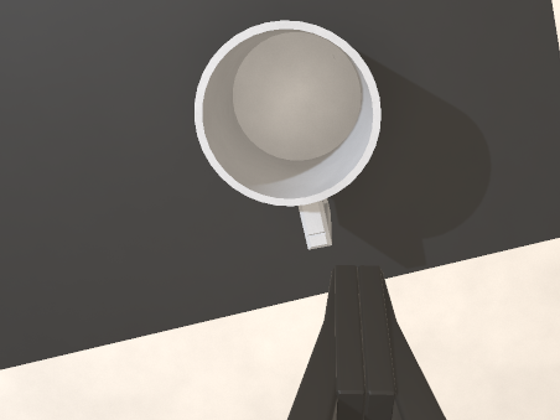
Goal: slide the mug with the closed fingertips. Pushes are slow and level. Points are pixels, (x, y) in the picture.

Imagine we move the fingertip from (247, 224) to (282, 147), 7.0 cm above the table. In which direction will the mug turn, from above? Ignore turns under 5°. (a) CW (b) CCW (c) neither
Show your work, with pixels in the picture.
In the picture, it goes mostly up.
The center of mass is at (296, 114). Projected to the push's height, it's at (292, 125).
The push's line passes through the center of mass.
Pushing up, through the center of mass, slides it with almost no turn.
Answer: c
